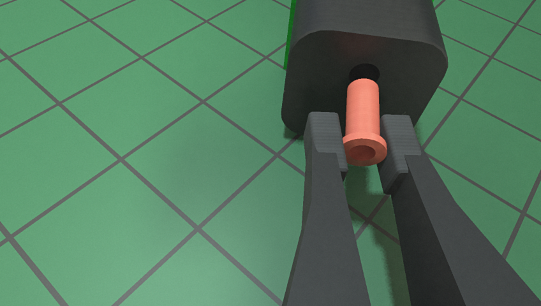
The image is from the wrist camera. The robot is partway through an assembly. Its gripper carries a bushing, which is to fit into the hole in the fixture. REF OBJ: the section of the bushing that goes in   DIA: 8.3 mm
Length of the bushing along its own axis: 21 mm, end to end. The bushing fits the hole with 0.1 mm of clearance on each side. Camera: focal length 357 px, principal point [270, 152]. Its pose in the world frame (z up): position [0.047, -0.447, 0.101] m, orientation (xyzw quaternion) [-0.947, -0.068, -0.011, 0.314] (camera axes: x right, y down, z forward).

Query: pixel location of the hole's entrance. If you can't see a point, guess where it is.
[364, 75]
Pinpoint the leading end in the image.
[362, 90]
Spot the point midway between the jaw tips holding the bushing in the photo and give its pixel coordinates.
[354, 126]
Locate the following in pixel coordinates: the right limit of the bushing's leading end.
[378, 89]
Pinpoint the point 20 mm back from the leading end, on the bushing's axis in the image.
[362, 148]
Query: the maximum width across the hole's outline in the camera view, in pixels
31 px
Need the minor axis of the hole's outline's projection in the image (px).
23 px
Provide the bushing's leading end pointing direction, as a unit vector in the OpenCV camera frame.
[0.15, -0.81, 0.57]
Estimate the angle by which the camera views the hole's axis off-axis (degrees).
41 deg
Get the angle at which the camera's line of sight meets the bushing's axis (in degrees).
44 deg
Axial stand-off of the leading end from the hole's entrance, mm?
6.2 mm
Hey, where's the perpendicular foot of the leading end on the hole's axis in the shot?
[364, 90]
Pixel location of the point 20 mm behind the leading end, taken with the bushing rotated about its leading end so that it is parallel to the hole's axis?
[365, 147]
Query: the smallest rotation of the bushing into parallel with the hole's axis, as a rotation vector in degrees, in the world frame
[-2, 0, 2]
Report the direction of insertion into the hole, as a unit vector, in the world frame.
[0.00, 1.00, 0.00]
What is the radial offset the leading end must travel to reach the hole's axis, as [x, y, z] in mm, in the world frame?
[0.6, 0.0, 0.0]
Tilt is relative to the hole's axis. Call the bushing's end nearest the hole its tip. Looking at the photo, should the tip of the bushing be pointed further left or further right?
It should be pointed further left.
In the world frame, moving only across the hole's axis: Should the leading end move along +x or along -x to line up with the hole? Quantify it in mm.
+x, 0.6 mm
